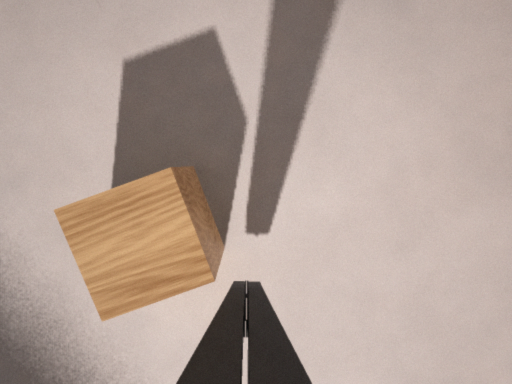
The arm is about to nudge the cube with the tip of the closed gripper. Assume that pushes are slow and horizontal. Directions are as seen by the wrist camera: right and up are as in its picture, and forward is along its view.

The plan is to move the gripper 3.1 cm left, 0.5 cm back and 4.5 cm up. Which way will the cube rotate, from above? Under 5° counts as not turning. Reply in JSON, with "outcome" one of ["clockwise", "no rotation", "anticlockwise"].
{"outcome": "anticlockwise"}

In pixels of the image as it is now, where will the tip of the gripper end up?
[180, 199]

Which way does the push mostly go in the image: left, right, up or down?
up
